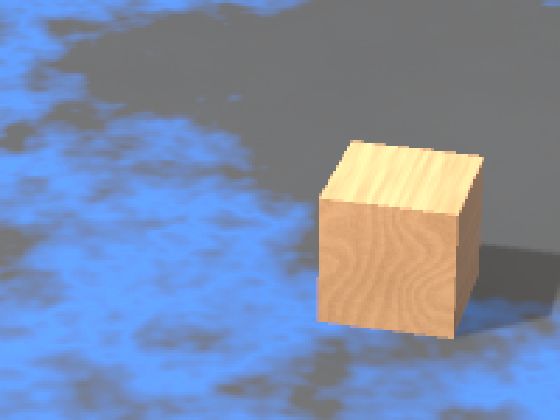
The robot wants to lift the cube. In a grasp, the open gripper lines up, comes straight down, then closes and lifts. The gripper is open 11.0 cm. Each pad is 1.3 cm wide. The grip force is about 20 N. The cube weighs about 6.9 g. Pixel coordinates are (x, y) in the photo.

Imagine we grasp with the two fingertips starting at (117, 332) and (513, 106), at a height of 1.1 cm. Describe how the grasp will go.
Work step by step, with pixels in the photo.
Way in: clear.
The fingers overlap it by 1.2 cm from their tips.
They only catch its edge, so the first finger pushes it aside.
Answer: A finger catches its edge, and pushes it aside.
